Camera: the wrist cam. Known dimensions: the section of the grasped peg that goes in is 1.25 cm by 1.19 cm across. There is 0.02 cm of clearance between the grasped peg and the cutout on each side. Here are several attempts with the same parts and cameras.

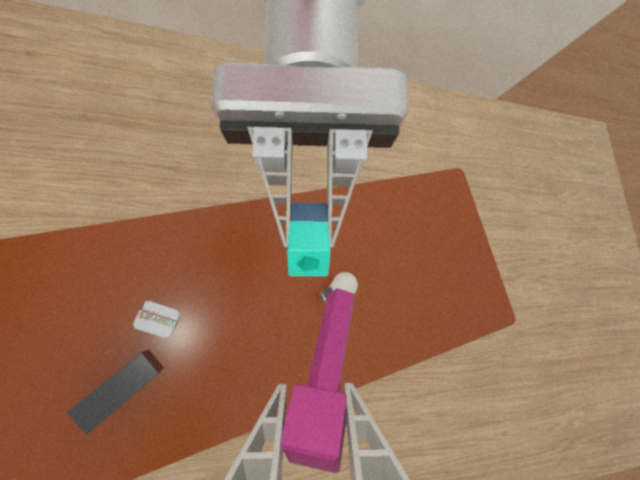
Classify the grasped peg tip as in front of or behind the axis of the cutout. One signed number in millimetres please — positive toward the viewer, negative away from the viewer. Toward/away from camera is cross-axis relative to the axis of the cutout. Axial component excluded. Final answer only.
7.7
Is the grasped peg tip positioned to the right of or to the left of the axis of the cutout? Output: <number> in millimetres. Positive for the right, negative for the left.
15.6
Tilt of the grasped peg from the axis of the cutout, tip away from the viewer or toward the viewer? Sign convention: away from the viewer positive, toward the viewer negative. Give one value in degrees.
0
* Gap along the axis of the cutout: 26.4 mm

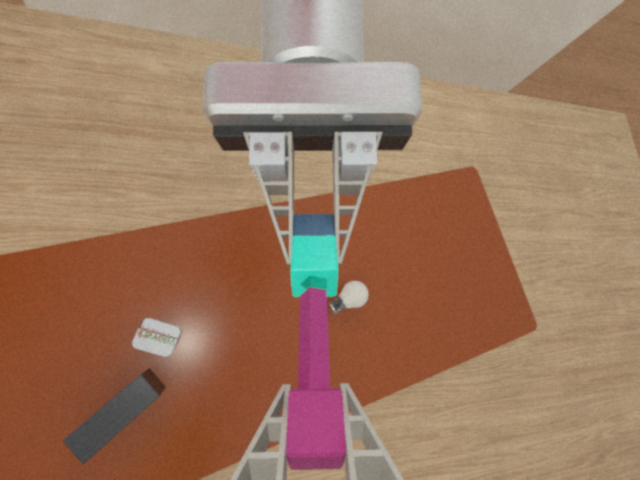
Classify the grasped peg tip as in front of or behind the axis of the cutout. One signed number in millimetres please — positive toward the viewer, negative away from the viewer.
0.0
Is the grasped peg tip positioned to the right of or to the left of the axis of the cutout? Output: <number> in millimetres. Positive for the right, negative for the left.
0.0
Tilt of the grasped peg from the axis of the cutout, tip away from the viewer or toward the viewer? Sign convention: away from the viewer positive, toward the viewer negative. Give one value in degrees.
0
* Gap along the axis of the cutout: 6.3 mm

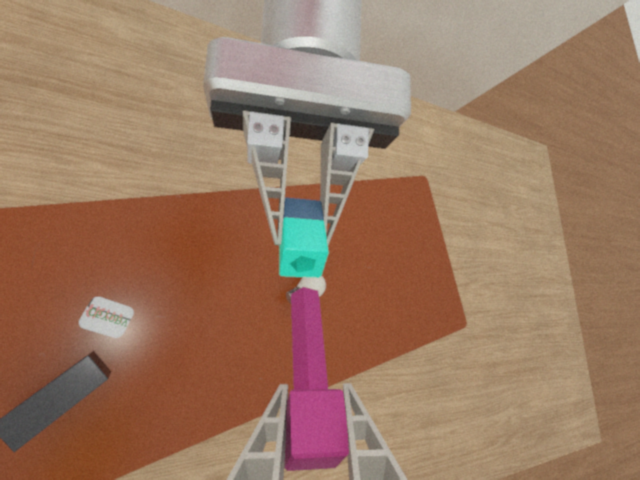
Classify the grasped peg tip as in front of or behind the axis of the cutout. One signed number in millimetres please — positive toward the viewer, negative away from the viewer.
-0.1
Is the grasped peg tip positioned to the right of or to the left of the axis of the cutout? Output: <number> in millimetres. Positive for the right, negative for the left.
0.0
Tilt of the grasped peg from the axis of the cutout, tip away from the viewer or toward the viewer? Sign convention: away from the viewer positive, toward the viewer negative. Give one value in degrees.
0
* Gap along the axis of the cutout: 17.8 mm

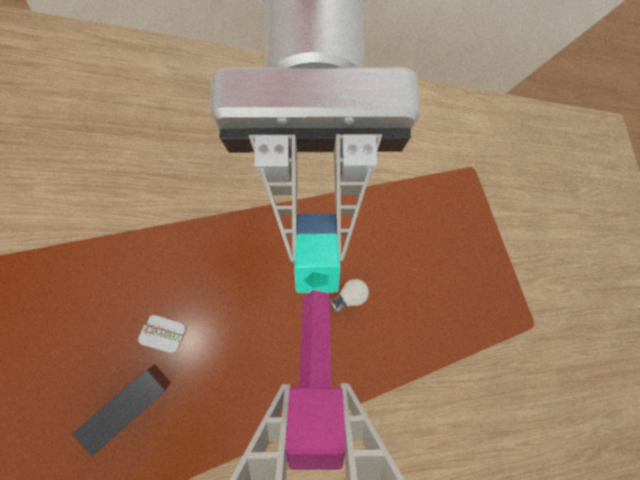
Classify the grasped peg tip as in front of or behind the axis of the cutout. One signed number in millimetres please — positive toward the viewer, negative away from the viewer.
2.1
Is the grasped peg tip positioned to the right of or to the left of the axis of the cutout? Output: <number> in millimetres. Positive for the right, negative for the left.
-0.1
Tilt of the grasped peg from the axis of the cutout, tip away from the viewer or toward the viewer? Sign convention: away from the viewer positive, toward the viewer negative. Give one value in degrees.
3
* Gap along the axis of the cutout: 11.9 mm

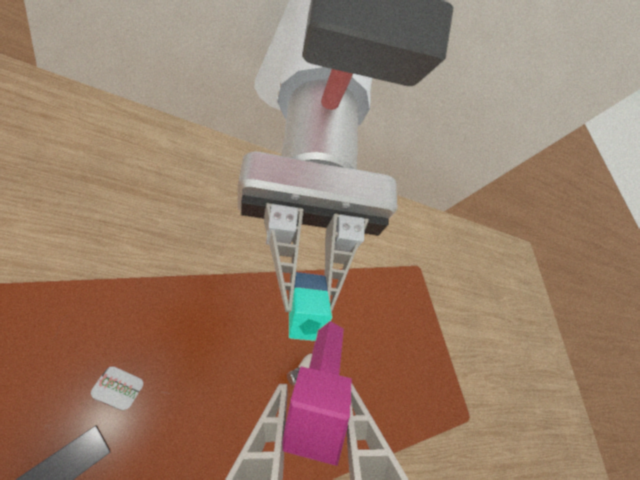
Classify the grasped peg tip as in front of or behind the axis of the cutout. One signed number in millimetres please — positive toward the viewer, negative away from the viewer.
19.0
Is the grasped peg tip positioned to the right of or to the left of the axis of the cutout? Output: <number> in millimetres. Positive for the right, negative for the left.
10.7
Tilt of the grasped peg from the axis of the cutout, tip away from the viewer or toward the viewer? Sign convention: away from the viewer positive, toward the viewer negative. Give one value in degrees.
19
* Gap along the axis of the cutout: 24.2 mm

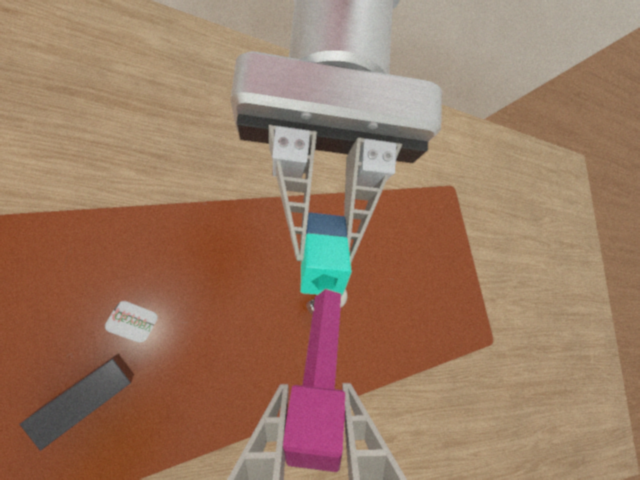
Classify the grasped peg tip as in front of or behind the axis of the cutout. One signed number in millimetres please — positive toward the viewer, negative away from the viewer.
0.6
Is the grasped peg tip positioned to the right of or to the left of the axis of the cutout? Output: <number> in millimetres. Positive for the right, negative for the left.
1.7
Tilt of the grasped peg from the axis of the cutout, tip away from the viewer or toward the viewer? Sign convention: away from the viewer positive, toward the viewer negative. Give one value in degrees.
3
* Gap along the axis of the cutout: 9.2 mm

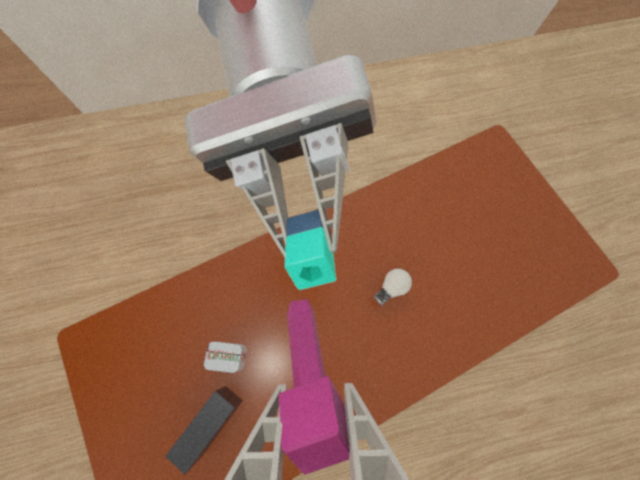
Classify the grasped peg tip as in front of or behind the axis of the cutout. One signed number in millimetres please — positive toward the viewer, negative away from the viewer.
-0.7
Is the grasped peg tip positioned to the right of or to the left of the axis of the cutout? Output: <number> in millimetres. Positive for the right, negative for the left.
-5.8
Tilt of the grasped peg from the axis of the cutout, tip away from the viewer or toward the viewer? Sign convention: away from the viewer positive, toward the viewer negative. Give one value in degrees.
10
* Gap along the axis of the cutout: 20.9 mm

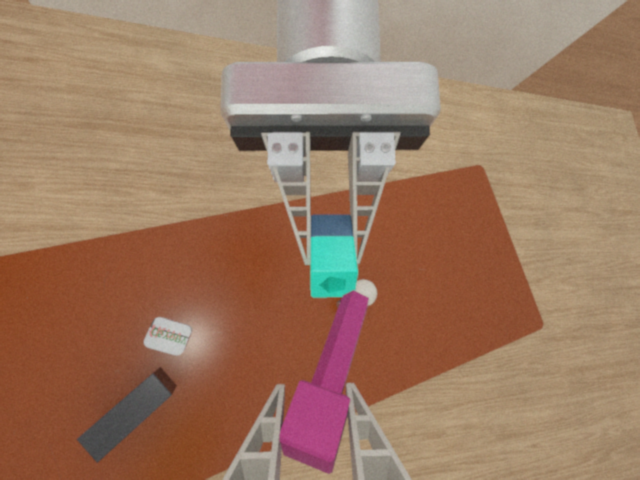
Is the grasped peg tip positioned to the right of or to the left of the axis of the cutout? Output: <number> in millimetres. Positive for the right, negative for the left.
10.0
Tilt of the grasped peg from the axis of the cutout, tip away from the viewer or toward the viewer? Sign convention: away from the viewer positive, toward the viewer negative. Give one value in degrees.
3
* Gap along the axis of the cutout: 8.5 mm
